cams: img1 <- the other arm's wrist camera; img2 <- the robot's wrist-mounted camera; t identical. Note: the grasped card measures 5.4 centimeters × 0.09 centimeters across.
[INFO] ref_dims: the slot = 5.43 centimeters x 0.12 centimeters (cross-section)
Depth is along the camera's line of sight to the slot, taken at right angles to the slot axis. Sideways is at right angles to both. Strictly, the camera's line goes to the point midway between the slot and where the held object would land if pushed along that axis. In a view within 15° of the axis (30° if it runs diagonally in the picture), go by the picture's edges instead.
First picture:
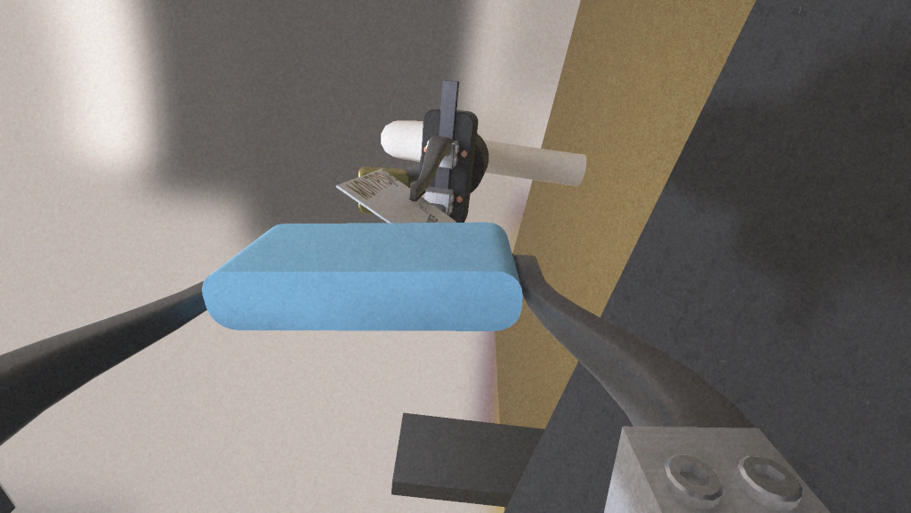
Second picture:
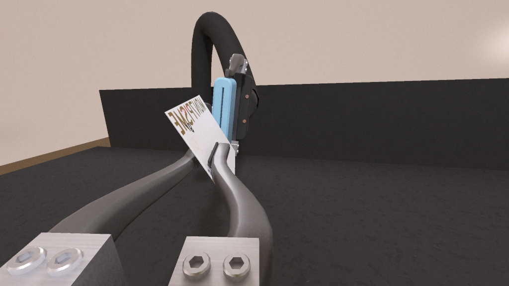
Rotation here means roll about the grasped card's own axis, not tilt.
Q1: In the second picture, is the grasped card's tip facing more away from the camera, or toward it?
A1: Away

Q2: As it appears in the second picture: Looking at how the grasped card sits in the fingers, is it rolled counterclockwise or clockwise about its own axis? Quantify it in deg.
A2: 30.1° counterclockwise

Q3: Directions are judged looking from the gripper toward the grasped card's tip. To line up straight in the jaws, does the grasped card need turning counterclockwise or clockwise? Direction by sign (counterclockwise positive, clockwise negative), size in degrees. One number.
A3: -30.1

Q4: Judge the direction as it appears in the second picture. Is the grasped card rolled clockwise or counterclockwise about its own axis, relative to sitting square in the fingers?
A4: Counterclockwise

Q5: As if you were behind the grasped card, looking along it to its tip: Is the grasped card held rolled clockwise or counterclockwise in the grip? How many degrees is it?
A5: 30.1° counterclockwise
